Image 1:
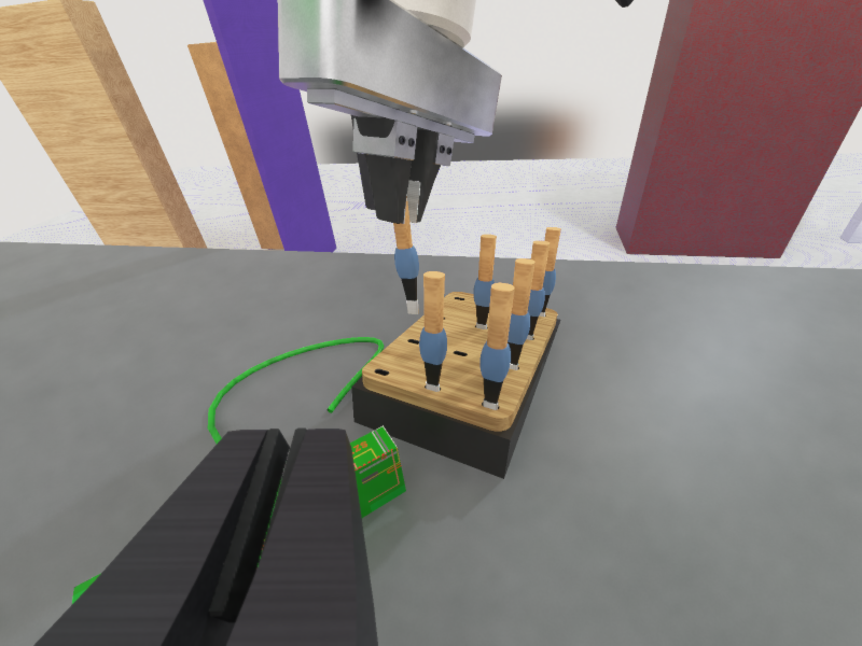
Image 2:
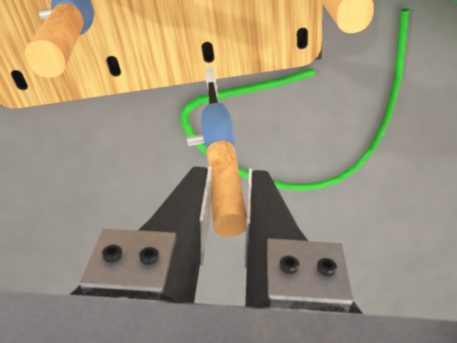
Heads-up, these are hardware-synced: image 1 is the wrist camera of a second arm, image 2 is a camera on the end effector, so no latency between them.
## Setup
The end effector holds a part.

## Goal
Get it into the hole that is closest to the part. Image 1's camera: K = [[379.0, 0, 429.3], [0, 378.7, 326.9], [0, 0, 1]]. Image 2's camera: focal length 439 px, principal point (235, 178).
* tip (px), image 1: (413, 313)
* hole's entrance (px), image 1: (414, 341)
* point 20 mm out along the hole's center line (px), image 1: (413, 316)
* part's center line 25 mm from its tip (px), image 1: (409, 279)
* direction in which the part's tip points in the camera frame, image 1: [0.10, 0.90, 0.43]
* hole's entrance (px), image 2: (208, 52)
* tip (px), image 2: (210, 75)
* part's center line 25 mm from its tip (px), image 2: (215, 113)
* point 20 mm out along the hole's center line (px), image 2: (210, 72)
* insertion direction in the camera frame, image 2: [-0.09, -0.63, 0.77]
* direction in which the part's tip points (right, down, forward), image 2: [-0.12, -0.72, 0.69]
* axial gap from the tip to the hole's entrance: 22.7 mm
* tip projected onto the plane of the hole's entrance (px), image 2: (207, 52)
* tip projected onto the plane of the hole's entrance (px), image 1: (414, 341)
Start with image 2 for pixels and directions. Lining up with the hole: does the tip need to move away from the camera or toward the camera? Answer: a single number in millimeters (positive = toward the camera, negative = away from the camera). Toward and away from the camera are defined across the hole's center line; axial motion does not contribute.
0.1
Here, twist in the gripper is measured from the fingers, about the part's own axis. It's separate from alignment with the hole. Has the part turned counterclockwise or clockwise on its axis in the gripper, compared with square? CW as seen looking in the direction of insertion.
counterclockwise
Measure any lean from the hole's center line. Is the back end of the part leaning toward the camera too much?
No
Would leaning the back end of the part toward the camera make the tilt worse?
No
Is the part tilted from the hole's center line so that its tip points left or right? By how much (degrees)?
1 deg left
